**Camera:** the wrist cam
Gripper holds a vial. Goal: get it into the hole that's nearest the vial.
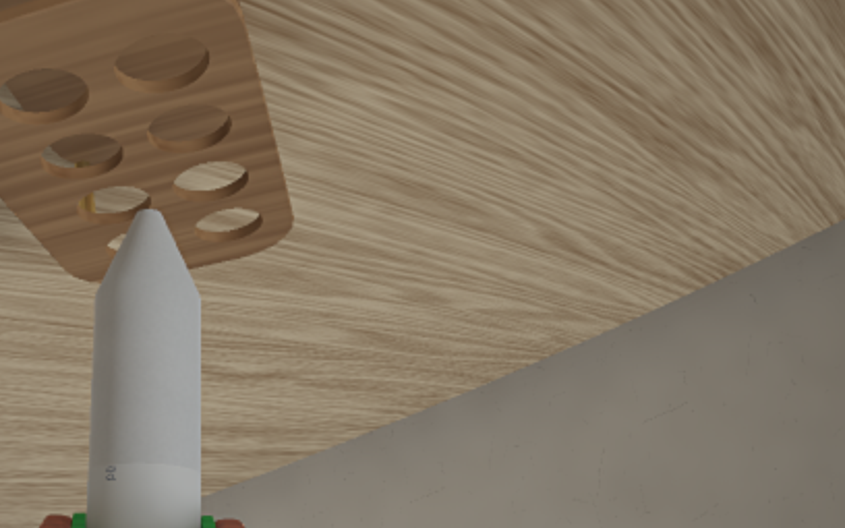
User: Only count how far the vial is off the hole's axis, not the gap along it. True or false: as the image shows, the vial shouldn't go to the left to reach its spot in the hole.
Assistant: True
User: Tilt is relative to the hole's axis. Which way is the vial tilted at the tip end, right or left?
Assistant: Right
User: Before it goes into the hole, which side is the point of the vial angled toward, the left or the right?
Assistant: It's angled toward the right.
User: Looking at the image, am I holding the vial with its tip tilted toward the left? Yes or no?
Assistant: No
